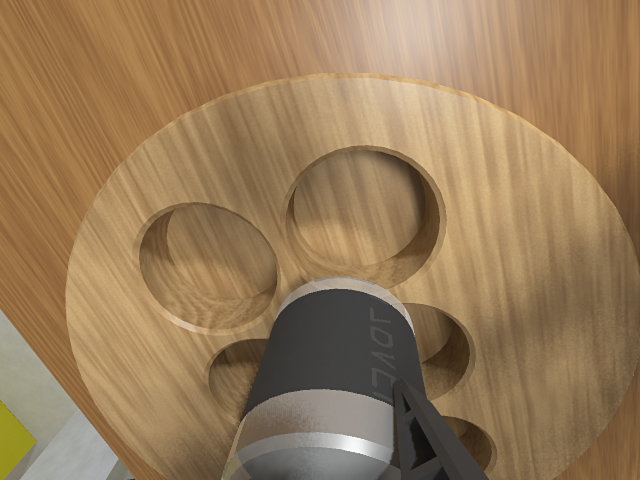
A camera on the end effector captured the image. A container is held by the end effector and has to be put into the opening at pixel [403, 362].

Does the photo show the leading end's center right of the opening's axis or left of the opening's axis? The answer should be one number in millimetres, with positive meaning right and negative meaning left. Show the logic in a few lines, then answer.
Leading end at (343, 331), opening at (403, 362)
Gap along the axis ≈ 8.8 mm
Pushed straight in, it lands at (343, 318)
Its miss has a component of 54.4 px left
Scale that way ≈ 2.23 px/mm
Offset = 54.4 / 2.23 = 24.4 mm
=> -24.4
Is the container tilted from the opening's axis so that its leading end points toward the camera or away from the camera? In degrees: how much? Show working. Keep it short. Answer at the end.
If it were straight, the container would be seen about 38° from end-on
It's seen about 42° from end-on
Its rear end leans 42 - 38 = 4° away from the camera, so its leading end points toward the camera
=> toward, 4 degrees
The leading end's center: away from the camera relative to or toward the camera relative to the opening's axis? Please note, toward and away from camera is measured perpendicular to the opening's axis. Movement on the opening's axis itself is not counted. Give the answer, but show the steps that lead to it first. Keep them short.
Leading end at (343, 331), opening at (403, 362)
Gap along the axis ≈ 8.8 mm
Pushed straight in, it lands at (343, 318)
Its miss has a component of 47.8 px toward the camera
Scale that way ≈ 1.78 px/mm
Offset = 47.8 / 1.78 = 26.9 mm
=> toward
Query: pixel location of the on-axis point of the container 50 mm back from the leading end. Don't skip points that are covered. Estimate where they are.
(334, 448)
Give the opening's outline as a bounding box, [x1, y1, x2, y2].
[337, 307, 471, 409]
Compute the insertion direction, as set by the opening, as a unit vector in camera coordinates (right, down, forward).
[0.07, -0.40, 0.91]
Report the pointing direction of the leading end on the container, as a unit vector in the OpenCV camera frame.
[0.12, -0.45, 0.88]
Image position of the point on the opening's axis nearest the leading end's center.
(406, 376)
